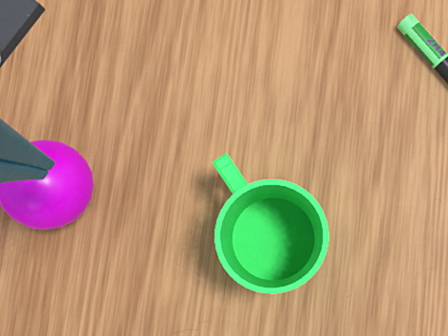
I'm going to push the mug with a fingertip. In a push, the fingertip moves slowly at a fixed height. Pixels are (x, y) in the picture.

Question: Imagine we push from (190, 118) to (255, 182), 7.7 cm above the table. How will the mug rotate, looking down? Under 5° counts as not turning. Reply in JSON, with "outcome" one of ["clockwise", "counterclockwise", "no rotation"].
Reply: {"outcome": "clockwise"}
